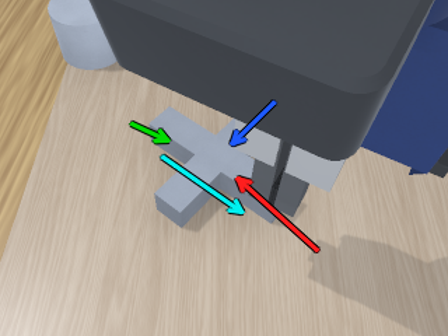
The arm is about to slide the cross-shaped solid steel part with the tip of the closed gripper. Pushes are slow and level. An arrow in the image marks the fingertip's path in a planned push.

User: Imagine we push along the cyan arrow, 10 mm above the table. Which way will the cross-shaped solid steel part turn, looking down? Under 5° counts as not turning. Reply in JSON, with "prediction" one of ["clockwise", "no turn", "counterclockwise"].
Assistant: {"prediction": "counterclockwise"}
